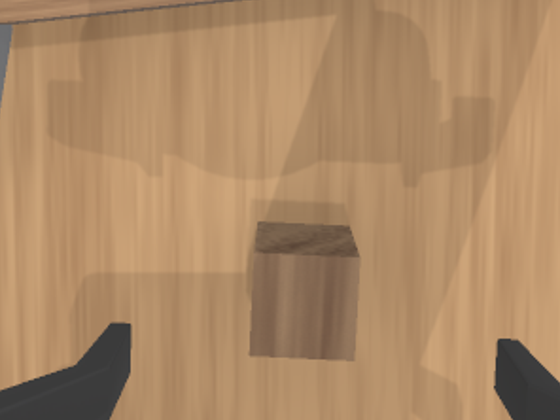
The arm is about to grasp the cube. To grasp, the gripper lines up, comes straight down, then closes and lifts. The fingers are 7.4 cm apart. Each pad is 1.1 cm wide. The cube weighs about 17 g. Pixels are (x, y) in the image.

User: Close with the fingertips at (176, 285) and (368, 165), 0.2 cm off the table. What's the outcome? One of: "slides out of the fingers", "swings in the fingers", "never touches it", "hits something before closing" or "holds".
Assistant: slides out of the fingers
